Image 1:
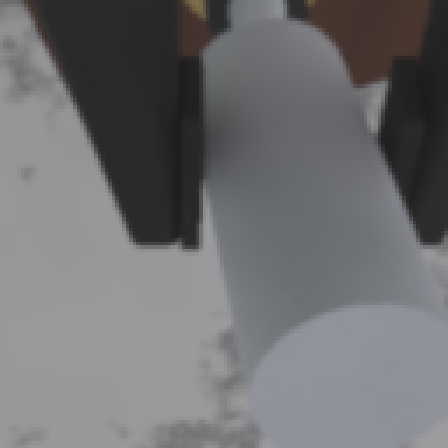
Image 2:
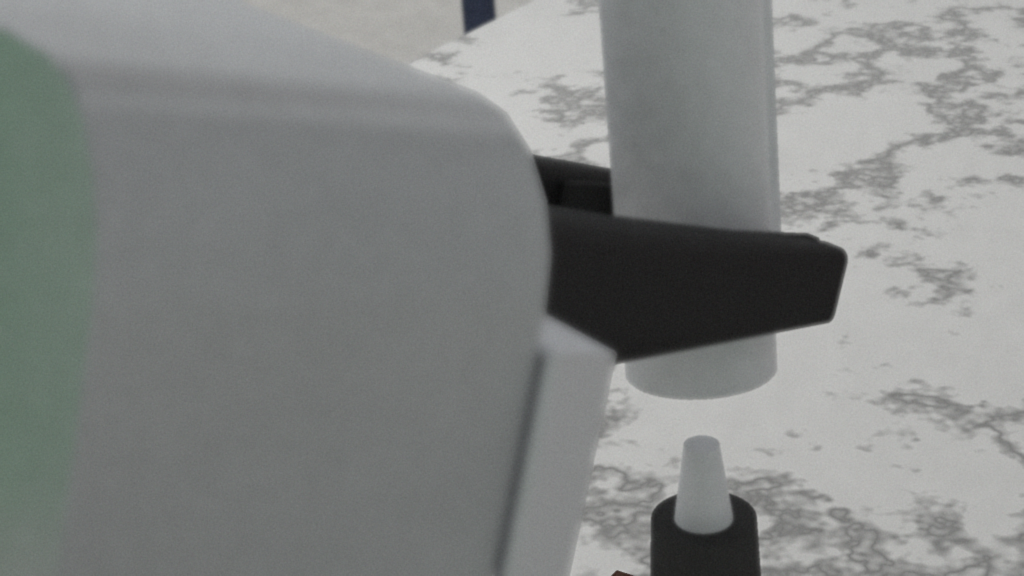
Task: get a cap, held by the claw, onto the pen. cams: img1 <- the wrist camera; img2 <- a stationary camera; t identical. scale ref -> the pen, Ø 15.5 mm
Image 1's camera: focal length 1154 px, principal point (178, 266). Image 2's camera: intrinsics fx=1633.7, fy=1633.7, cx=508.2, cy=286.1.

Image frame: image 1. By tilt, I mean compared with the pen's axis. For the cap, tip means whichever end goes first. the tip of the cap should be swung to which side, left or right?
right
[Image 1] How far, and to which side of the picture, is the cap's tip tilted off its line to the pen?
5° to the left
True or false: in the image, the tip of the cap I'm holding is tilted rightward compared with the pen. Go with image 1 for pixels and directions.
False
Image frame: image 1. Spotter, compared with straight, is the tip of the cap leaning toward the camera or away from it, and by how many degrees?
Toward the camera, 4°
